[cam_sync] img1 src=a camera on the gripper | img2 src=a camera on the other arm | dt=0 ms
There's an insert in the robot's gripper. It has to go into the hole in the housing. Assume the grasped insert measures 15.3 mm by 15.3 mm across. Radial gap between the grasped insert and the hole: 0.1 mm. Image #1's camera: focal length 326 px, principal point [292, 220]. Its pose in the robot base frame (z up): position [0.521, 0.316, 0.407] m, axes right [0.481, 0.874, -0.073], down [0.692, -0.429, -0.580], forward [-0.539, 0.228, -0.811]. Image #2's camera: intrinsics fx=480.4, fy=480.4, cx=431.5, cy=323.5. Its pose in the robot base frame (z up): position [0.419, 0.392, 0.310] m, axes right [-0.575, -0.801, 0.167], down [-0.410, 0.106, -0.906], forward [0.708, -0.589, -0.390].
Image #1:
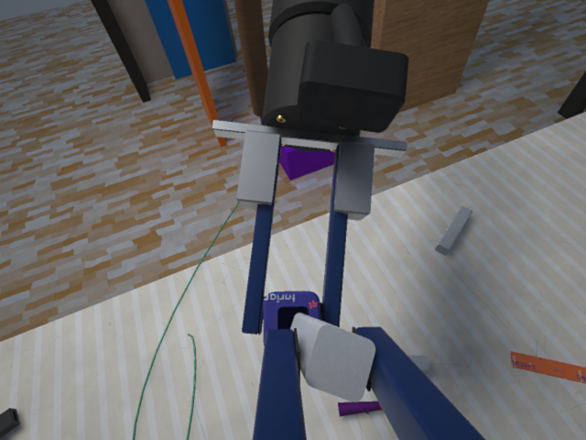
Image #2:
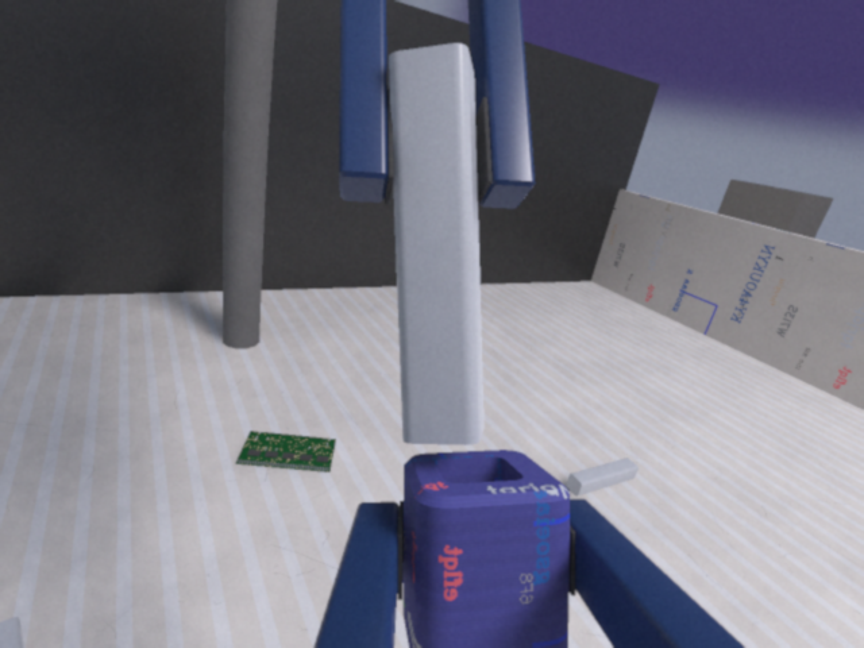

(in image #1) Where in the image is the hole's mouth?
[293, 322]
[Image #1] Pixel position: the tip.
[306, 332]
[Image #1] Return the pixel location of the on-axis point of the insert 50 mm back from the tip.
[324, 348]
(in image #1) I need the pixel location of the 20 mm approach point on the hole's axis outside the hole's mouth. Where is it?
[295, 327]
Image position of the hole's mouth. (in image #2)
[476, 468]
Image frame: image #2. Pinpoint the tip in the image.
[445, 433]
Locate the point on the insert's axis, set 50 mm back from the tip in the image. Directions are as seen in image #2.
[437, 189]
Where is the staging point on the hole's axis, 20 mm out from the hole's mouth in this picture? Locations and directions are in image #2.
[477, 369]
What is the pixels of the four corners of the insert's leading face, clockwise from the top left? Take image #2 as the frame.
[417, 423], [485, 424], [478, 445], [399, 443]
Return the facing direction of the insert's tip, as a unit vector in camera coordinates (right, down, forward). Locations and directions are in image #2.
[0.03, 1.00, 0.05]
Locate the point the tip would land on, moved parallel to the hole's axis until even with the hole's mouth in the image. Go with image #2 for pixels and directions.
[444, 464]
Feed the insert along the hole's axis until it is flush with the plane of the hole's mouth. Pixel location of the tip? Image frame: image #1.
[305, 331]
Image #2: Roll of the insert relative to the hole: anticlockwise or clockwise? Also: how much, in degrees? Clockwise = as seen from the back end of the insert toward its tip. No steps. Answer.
clockwise, 21 deg
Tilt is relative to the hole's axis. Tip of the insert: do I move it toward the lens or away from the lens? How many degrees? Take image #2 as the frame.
Toward the lens, 2°
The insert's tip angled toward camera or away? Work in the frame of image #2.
away
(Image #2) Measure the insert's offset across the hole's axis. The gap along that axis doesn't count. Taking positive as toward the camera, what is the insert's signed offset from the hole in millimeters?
-2.6 mm
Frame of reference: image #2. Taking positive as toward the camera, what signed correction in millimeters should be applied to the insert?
+2.6 mm
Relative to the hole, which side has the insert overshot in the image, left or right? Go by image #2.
Left
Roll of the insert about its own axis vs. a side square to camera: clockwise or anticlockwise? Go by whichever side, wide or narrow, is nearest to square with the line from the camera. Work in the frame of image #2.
clockwise
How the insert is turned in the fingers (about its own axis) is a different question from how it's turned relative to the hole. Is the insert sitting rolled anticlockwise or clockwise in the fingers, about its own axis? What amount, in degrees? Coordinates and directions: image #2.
clockwise, 21 deg
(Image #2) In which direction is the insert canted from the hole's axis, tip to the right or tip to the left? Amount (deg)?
right, 2 deg
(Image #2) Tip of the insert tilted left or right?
Right
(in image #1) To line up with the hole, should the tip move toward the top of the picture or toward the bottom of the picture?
up
